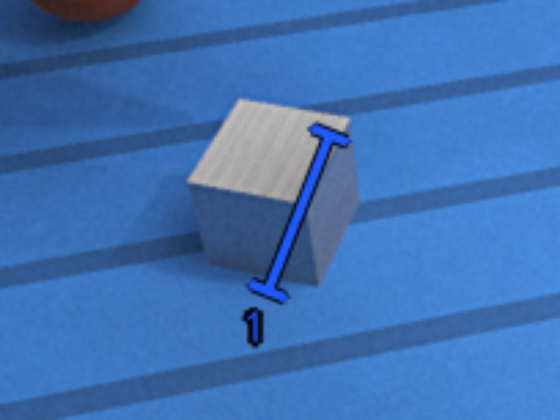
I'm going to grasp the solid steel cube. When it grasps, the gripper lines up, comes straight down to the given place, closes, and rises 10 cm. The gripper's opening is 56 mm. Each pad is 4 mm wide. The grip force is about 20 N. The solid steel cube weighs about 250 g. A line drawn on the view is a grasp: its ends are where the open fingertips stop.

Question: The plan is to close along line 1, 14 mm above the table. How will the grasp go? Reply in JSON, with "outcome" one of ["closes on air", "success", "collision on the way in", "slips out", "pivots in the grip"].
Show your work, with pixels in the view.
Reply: Open fingertips: (268, 291) and (329, 135)
Way in: clear.
The fingers overlap it by 18 mm from their tips.
Width at the pads: 32 mm
Once gripped, the pads press on it about 5° from head-on.
Weight: about 250 g
Center of mass: (278, 191), 7 mm horizontally from the middle of where it's gripped
The pads can hold that.
Answer: {"outcome": "success"}
